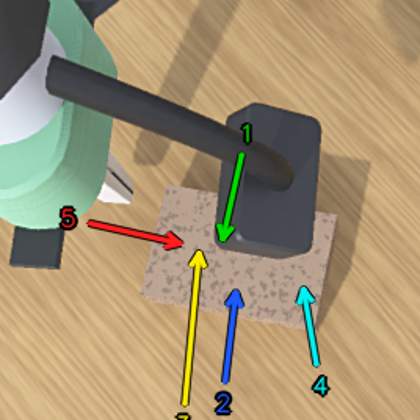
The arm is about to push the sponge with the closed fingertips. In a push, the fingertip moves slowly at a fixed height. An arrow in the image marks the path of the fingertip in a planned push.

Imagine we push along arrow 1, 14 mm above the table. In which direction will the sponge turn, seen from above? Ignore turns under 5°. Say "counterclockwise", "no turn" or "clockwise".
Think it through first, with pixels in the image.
The push goes from (241, 154) to (222, 239).
In the image, it goes mostly down.
The center of mass is at (242, 258).
The push's line passes left of the center of mass.
Pushing down, left of the center of mass, turns it counterclockwise.
Answer: counterclockwise
